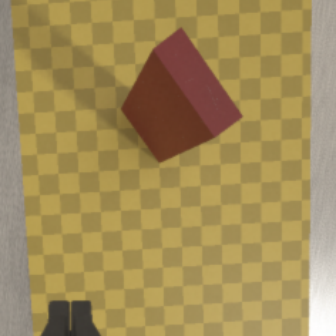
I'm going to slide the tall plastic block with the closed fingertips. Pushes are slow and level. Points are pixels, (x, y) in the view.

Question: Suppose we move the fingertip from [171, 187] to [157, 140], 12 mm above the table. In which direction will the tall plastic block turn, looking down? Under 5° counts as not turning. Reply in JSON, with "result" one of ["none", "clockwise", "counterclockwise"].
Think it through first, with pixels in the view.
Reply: In the view, it goes mostly up.
The center of mass is at [167, 112]. Projected to the push's height, it's at [152, 126].
The push's line passes through the center of mass.
Pushing up, through the center of mass, slides it with almost no turn.
Answer: {"result": "none"}
